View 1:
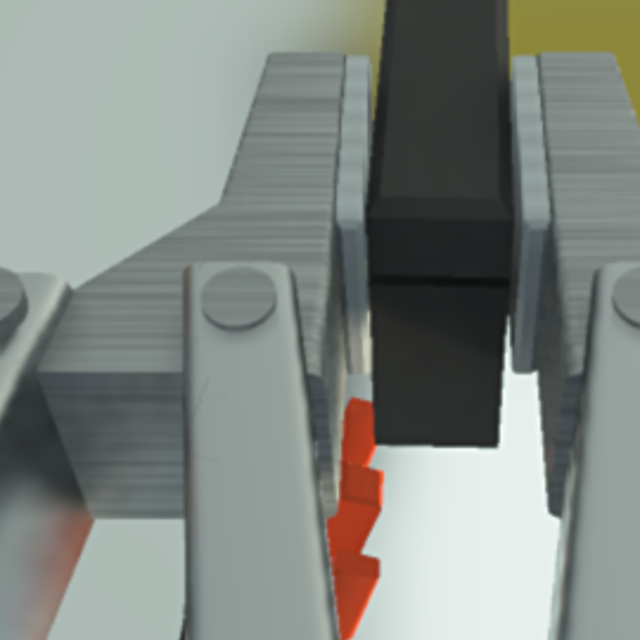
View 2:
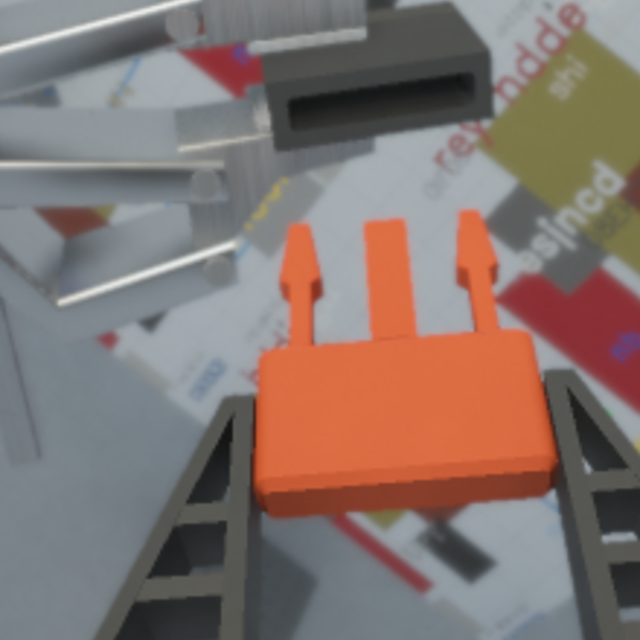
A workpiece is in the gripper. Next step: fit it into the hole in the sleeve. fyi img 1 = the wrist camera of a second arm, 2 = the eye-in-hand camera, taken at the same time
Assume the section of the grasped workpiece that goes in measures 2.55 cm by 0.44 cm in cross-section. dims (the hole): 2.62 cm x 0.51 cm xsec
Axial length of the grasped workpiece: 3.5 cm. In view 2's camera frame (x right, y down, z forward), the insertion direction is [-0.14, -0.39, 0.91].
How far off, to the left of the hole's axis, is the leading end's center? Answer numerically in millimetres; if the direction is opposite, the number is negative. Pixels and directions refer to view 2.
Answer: 5.6
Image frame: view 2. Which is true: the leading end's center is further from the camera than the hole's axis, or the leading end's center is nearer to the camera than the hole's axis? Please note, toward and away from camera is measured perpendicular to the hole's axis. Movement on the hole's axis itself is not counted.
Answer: further
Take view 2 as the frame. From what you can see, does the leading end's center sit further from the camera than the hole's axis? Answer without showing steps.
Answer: yes
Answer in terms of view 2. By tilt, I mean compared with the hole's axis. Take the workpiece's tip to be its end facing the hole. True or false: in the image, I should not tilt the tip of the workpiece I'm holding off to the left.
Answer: False
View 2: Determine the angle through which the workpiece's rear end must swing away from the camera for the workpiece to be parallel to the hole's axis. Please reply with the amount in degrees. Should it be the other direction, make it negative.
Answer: -17
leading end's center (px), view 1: (363, 481)
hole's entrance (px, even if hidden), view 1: (441, 306)
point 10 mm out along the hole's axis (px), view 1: (440, 377)
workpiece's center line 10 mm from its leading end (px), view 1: (335, 542)
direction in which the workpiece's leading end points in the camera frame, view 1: [0.33, -0.77, -0.55]
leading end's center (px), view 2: (385, 228)
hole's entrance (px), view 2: (382, 101)
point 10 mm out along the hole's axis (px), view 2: (395, 129)
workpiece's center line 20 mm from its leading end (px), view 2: (396, 366)
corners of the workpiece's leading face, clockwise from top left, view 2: (288, 224), (479, 208), (479, 232), (293, 248)
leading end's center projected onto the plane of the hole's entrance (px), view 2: (360, 155)
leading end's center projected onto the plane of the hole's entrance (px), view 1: (356, 337)
